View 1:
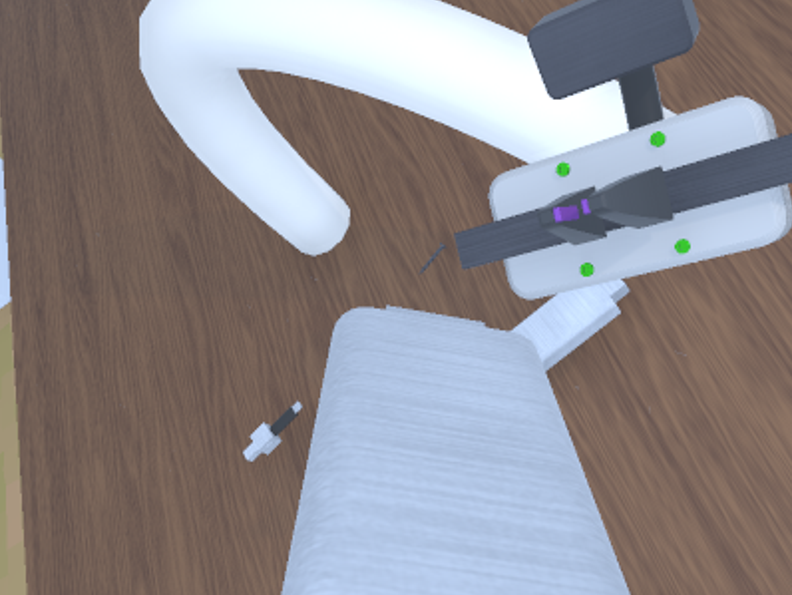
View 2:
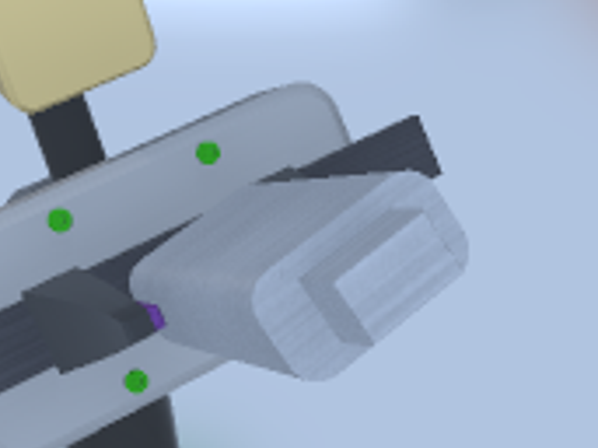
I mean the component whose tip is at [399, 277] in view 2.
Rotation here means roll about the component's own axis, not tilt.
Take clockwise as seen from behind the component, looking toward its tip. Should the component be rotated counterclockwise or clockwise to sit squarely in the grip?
counterclockwise
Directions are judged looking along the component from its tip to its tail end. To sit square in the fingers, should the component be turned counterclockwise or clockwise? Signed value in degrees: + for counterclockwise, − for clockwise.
-11
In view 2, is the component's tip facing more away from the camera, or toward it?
toward
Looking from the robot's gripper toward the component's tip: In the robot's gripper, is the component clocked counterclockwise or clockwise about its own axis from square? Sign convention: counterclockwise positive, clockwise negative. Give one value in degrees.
-11
